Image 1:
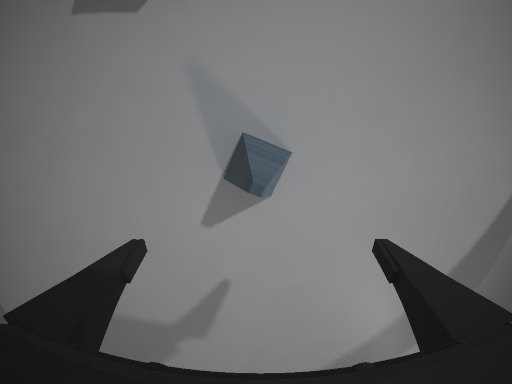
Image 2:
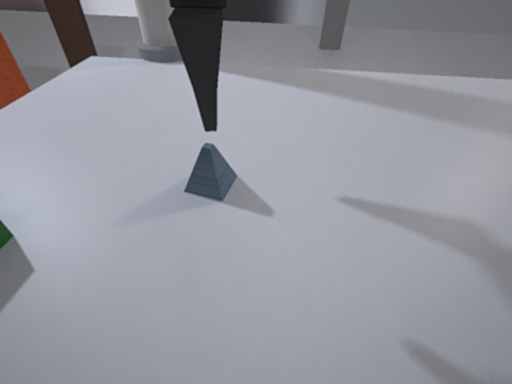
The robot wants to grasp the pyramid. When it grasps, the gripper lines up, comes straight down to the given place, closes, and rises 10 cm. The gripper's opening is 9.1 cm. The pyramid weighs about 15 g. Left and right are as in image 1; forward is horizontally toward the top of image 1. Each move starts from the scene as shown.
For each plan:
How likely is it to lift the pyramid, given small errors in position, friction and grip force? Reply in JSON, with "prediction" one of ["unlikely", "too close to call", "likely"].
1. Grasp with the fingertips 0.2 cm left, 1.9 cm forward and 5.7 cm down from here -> {"prediction": "unlikely"}
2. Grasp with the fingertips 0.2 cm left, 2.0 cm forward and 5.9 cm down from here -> {"prediction": "unlikely"}
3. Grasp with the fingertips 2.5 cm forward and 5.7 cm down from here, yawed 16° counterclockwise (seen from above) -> {"prediction": "unlikely"}
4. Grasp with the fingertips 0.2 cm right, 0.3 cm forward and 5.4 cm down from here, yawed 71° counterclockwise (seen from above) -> {"prediction": "likely"}
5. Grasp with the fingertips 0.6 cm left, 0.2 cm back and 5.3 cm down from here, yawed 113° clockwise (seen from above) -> {"prediction": "likely"}
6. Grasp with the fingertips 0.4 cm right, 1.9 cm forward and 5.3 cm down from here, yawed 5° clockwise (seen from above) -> {"prediction": "unlikely"}
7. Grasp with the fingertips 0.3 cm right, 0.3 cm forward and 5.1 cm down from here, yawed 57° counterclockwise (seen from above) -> {"prediction": "likely"}
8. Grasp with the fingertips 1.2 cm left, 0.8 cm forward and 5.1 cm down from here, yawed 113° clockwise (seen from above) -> {"prediction": "too close to call"}
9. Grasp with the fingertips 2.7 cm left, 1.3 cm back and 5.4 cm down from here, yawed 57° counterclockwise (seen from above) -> {"prediction": "unlikely"}
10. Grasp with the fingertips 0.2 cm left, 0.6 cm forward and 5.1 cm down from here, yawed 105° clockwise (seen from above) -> {"prediction": "likely"}
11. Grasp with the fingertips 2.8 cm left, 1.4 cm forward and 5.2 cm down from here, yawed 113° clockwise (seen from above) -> {"prediction": "unlikely"}
